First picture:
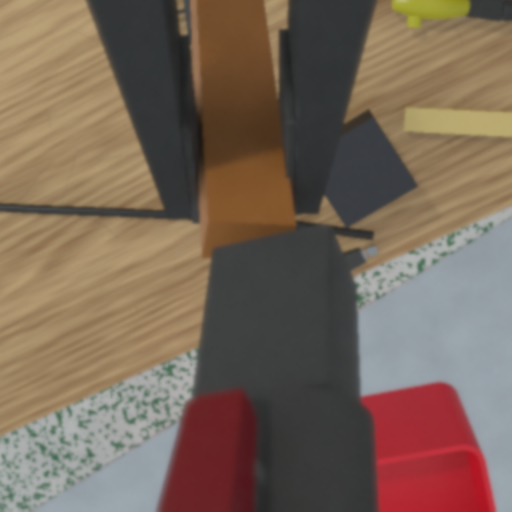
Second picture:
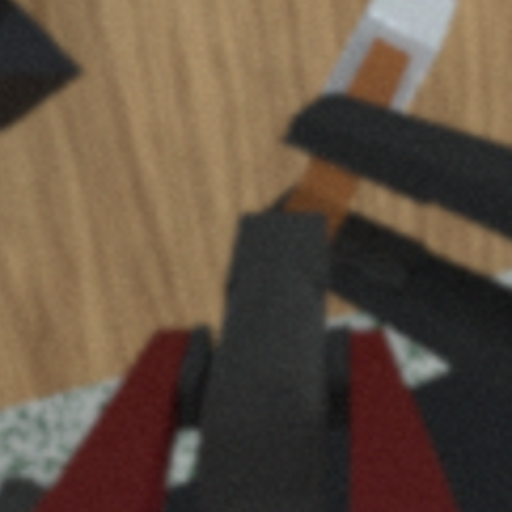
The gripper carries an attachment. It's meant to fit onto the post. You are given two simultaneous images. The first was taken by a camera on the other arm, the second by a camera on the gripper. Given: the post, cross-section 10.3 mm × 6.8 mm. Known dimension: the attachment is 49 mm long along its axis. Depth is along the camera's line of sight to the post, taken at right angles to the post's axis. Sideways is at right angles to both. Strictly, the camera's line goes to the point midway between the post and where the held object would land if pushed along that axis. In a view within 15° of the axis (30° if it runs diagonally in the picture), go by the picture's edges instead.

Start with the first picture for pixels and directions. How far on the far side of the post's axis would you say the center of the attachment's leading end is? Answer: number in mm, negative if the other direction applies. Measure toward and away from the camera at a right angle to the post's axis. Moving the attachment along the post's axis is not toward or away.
1.0

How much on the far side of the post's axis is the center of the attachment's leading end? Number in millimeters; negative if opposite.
1.0

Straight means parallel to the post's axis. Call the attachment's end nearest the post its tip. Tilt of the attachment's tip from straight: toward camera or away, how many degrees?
Away, 8°

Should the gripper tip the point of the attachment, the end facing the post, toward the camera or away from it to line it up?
Toward the camera

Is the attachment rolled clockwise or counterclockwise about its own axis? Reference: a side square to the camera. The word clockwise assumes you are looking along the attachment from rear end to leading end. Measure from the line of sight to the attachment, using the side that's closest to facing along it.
Counterclockwise

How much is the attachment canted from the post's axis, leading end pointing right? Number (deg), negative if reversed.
7

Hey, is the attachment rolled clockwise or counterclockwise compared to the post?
Counterclockwise

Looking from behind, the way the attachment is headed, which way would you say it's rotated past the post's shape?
Counterclockwise.

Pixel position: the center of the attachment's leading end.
[284, 267]

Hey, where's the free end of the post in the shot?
[247, 242]

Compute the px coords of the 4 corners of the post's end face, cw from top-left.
[207, 220], [295, 225], [286, 262], [201, 258]

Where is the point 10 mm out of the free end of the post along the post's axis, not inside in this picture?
[254, 310]

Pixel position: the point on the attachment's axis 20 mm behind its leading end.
[277, 406]

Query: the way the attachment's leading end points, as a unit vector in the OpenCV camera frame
[0.15, -0.58, 0.80]

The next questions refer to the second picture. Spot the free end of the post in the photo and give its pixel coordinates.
[304, 229]

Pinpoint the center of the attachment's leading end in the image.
[283, 266]

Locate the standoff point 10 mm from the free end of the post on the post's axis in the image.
[288, 264]

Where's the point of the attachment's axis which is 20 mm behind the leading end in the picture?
[275, 333]

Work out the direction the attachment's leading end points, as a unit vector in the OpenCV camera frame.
[0.00, -0.19, 0.98]

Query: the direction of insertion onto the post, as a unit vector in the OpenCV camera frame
[0.17, -0.26, 0.95]

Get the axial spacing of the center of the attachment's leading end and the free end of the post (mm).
3.5

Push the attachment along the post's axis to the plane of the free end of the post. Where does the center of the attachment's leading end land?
[289, 254]

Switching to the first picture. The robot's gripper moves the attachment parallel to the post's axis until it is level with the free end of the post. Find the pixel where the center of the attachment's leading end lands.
[281, 244]
